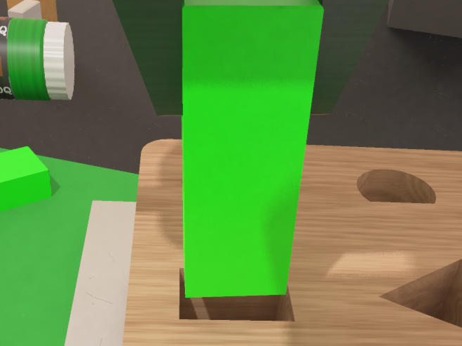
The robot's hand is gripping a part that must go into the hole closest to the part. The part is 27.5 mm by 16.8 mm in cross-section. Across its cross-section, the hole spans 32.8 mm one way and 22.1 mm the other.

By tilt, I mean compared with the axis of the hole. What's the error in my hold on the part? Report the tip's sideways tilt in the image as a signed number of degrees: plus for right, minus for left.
3°
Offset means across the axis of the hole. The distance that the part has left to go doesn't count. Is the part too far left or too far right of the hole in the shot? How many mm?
Left, 1 mm
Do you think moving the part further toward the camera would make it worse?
Yes
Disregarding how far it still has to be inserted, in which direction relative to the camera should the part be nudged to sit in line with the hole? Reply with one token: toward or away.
away
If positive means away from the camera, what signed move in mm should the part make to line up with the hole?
+2 mm
